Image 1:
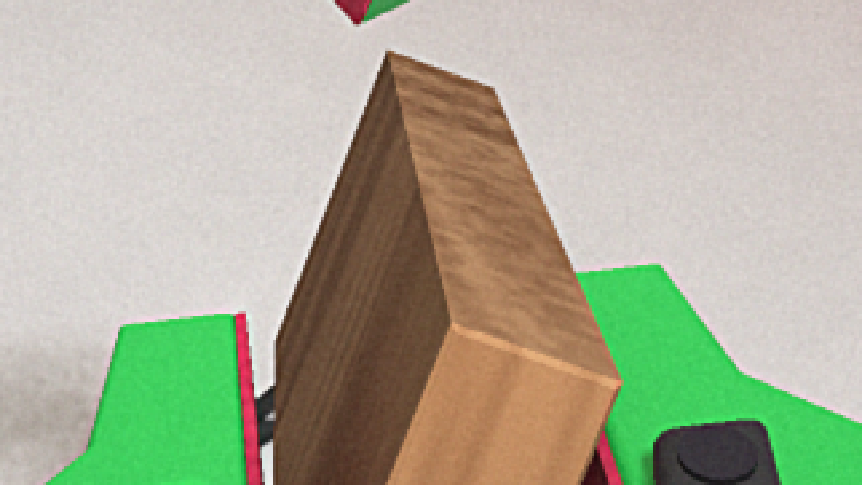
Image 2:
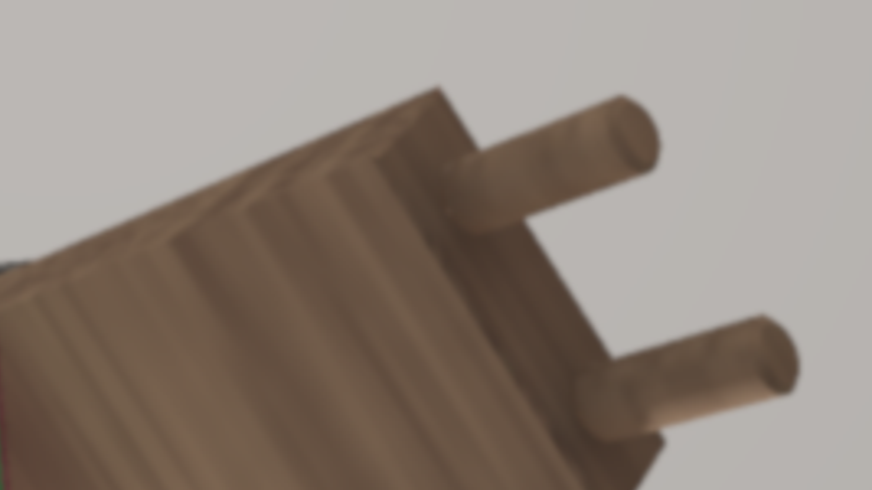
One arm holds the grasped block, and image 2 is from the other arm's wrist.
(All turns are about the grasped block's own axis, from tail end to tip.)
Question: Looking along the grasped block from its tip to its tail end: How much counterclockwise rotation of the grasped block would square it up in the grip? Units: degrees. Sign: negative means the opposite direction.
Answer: -25.8

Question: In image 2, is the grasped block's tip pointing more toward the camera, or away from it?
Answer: toward

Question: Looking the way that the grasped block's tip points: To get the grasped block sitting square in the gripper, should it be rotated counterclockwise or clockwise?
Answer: counterclockwise

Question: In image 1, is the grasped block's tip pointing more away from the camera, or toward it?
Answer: away

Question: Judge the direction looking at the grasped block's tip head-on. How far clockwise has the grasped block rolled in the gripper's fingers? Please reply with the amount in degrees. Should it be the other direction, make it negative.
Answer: -25.8

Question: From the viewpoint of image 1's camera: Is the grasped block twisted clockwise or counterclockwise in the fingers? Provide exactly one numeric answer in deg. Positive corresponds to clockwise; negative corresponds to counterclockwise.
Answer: 25.8
